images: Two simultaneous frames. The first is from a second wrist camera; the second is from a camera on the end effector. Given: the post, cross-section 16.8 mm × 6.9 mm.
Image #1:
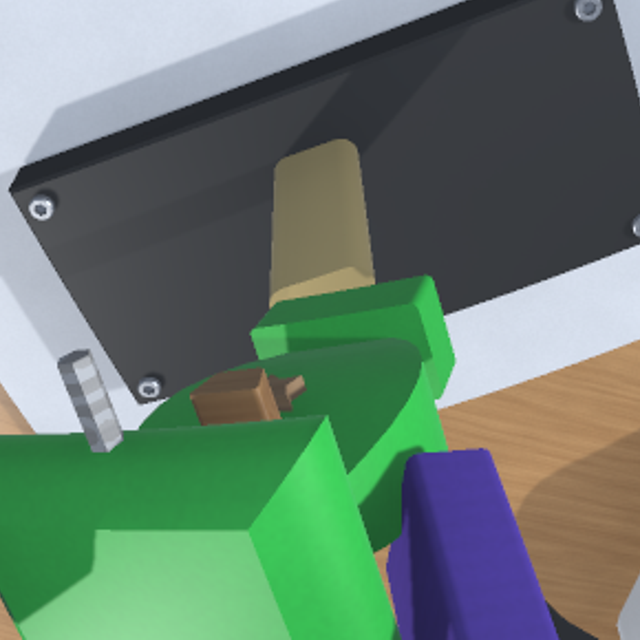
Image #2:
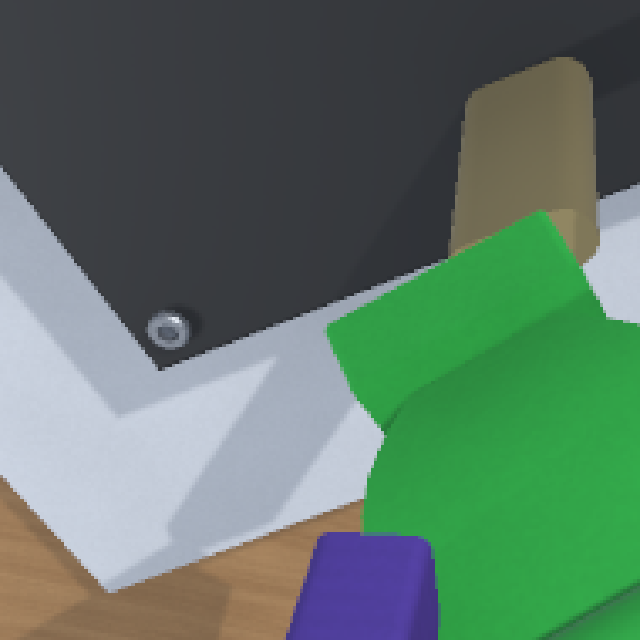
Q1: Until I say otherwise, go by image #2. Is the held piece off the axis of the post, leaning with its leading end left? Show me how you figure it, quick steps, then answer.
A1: Leading end at (464, 315)
30 mm back along its center line: (571, 513)
If it were straight, that would be at (448, 488)
The difference has a component of 124.6 px right
At about 11.64 px/mm, that's 124.6 / 11.64 = 10.7 mm
Its back end leans asin(10.7 / 30) = 21° that way, so its leading end points left
Answer: Yes
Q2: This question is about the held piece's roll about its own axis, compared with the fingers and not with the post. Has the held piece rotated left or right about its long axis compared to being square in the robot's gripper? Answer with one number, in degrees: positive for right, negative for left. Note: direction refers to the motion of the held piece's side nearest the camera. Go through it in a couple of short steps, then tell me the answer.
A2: Across its leading end, its midline runs from (356, 374) to (570, 257)
Square in the fingers, that would run from (342, 342) to (579, 289)
So it's rolled about 21° left
Answer: -21
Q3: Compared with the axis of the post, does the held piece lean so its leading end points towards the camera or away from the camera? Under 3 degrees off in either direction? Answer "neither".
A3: Towards
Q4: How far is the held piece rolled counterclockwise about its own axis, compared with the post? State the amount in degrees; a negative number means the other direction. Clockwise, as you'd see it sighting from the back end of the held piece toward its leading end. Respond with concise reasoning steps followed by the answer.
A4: Across its leading end, its midline runs from (356, 374) to (570, 257)
Matched to the post, that would run from (357, 375) to (570, 255)
So it's rolled about 1° clockwise
Answer: -1
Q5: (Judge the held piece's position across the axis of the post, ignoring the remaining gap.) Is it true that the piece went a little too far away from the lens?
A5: Yes
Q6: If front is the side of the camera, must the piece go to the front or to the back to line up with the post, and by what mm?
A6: To the front, 1.8 mm.
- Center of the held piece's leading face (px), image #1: (364, 333)
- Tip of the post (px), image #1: (322, 295)
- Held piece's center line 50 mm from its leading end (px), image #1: (222, 551)
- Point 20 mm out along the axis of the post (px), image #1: (325, 381)
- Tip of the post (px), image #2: (523, 255)
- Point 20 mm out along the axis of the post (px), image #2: (520, 352)
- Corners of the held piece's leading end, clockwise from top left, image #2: (319, 326), (543, 205), (596, 305), (390, 418)
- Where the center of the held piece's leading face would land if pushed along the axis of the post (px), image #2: (469, 264)
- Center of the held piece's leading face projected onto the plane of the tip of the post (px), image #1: (359, 289)
